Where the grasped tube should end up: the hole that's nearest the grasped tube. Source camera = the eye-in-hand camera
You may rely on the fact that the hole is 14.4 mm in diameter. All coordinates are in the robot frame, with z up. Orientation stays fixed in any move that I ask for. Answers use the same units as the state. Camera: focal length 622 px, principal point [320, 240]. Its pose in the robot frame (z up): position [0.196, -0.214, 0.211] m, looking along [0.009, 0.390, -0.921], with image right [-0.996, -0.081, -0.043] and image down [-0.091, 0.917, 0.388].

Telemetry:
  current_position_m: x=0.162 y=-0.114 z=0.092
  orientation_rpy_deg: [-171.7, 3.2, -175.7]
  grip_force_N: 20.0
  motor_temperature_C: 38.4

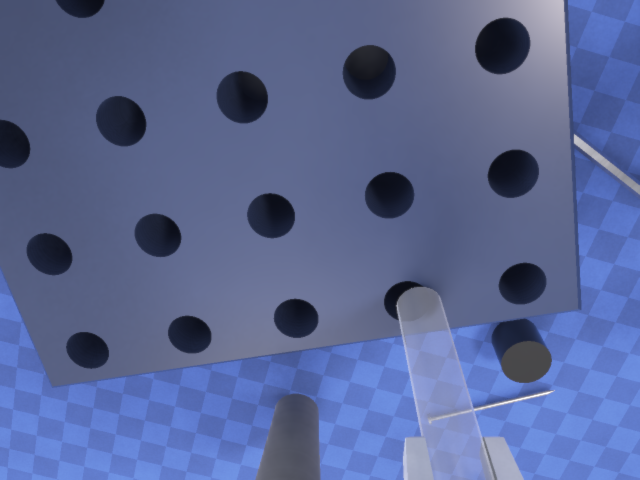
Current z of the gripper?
0.092
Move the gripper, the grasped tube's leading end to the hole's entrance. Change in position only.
x=0.003 y=0.000 z=-0.001
